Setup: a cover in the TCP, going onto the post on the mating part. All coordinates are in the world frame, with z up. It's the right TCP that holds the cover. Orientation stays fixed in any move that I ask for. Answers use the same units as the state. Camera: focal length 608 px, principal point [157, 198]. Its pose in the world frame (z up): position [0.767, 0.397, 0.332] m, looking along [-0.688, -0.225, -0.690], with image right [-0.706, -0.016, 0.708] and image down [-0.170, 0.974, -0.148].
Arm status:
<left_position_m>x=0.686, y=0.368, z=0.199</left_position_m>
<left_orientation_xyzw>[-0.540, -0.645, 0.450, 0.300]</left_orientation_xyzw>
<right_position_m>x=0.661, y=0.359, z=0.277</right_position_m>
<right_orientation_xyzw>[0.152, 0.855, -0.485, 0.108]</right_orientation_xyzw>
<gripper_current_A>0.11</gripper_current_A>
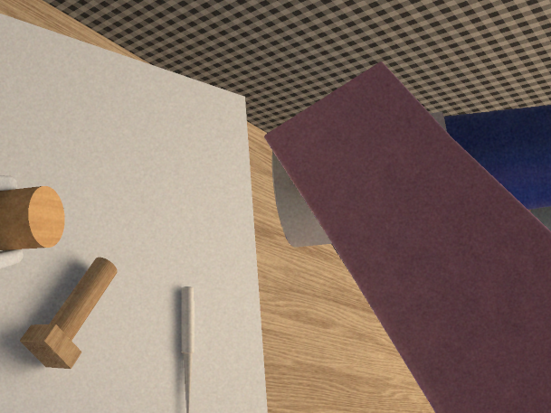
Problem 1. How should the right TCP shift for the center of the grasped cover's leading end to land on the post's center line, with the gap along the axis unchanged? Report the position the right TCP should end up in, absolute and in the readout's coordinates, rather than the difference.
x=0.659, y=0.360, z=0.276
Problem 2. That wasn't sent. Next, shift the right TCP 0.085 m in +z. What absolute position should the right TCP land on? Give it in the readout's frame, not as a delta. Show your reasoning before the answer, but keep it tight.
Now at x=0.661, y=0.359, z=0.277
Move by x=0.000, y=0.000, z=0.085
x: 0.661 + 0.000 = 0.661
y: 0.359 + 0.000 = 0.359
z: 0.277 + 0.085 = 0.362
Answer: x=0.661, y=0.359, z=0.362
